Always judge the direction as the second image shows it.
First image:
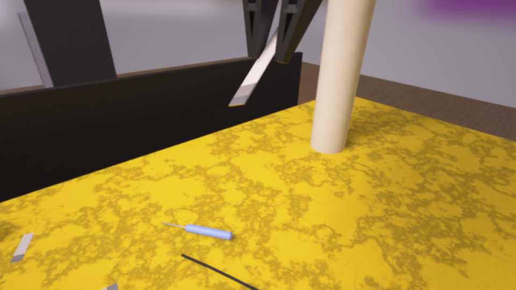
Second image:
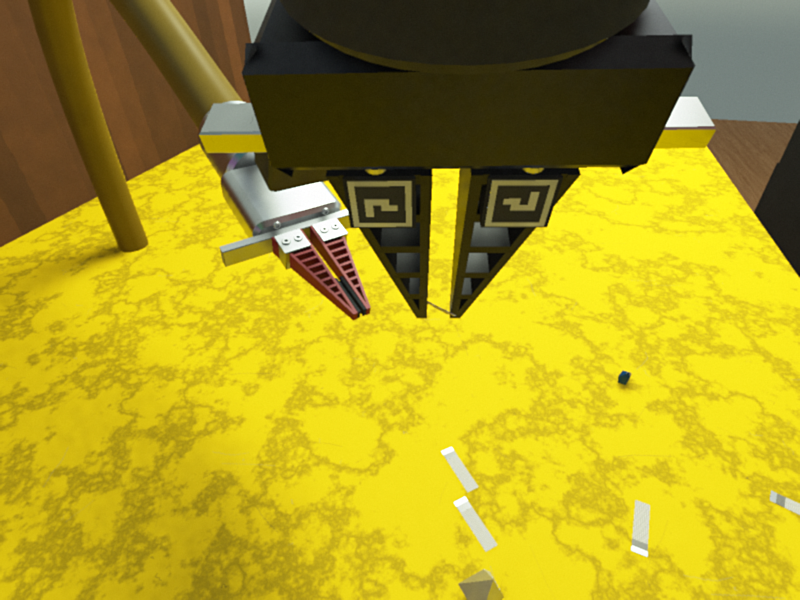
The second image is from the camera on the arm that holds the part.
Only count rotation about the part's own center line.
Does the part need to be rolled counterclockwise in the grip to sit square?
Yes
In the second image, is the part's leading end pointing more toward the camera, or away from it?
Away
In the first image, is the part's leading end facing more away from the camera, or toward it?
Toward
